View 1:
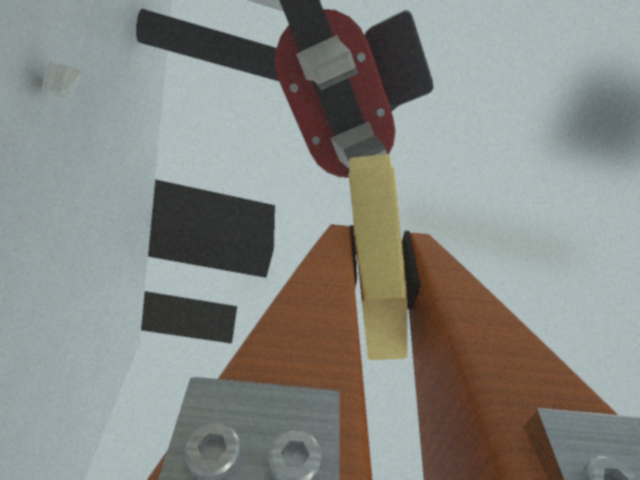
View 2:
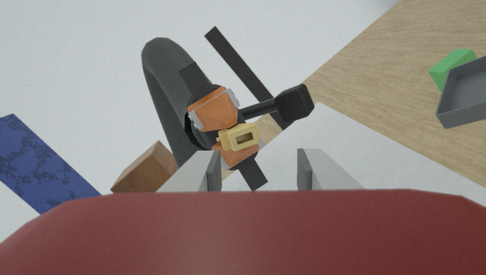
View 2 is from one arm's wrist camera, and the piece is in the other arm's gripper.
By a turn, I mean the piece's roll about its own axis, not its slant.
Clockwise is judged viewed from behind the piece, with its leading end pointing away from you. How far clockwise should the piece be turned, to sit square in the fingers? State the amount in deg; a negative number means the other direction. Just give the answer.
13

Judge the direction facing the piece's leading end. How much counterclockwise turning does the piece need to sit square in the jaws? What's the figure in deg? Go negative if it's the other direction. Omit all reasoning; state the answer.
13

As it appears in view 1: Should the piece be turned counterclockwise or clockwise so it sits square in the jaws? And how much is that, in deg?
clockwise, 13°

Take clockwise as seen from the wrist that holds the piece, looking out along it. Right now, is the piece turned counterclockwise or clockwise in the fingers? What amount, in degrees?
counterclockwise, 13°
